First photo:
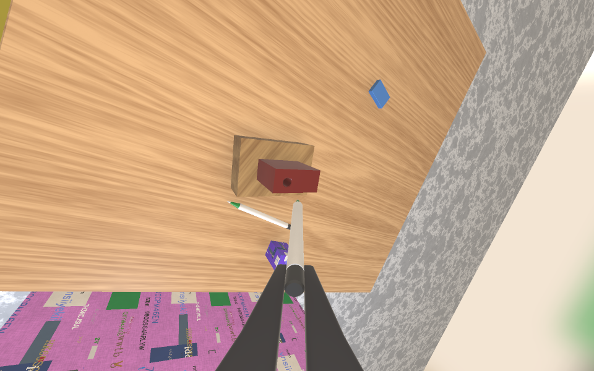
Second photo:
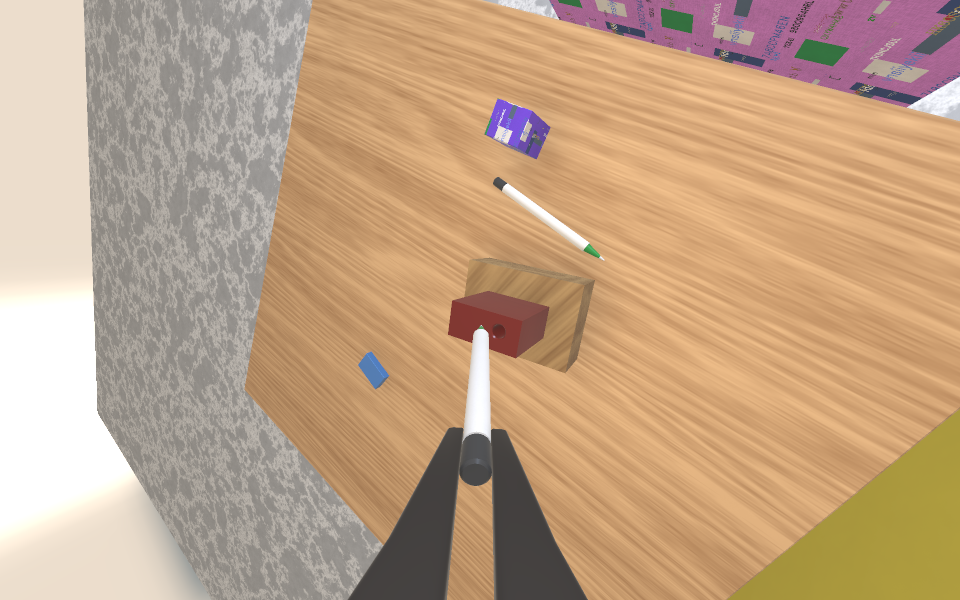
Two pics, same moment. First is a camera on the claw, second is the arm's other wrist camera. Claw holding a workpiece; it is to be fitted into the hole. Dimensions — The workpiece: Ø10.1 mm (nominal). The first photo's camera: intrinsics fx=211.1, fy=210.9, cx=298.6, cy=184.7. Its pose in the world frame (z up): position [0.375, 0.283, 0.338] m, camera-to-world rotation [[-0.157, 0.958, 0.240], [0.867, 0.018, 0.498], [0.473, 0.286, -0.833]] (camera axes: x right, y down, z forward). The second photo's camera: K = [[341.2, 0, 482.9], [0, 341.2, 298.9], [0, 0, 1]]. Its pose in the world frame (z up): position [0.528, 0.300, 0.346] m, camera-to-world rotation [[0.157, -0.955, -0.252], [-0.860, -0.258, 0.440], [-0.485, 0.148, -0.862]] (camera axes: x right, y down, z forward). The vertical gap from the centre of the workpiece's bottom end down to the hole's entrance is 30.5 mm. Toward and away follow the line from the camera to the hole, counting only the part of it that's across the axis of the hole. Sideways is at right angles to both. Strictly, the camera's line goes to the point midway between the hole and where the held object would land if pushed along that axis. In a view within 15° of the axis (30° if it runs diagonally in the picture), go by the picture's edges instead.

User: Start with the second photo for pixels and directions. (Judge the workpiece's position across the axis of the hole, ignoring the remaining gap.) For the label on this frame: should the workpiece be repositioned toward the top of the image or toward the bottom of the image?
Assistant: Bottom

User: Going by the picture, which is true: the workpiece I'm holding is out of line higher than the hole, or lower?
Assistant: higher

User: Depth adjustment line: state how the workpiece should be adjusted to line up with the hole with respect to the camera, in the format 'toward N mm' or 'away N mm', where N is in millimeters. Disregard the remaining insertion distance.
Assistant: away 7.1 mm

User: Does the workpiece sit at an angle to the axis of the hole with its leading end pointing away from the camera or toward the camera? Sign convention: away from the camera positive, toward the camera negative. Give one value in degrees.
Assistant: 23

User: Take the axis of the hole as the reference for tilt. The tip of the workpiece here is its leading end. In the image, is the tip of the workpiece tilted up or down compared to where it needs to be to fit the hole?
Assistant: up
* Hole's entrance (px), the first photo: (287, 182)
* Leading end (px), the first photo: (297, 199)
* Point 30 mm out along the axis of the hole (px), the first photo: (298, 189)
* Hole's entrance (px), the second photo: (498, 331)
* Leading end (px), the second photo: (481, 325)
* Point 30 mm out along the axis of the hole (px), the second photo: (479, 341)
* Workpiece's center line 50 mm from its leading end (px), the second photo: (480, 354)
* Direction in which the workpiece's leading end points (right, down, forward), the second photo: [0.01, -0.25, 0.97]
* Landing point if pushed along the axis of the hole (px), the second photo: (500, 317)
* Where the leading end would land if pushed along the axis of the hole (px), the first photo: (286, 191)

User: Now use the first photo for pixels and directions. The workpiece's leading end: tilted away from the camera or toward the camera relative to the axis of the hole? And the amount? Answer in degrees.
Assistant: Away, 25 degrees

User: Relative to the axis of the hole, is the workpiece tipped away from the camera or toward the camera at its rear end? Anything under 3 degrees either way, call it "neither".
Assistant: Toward

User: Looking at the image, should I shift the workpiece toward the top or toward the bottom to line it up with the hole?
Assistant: Shift it toward the top of the image.

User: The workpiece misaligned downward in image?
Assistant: Yes
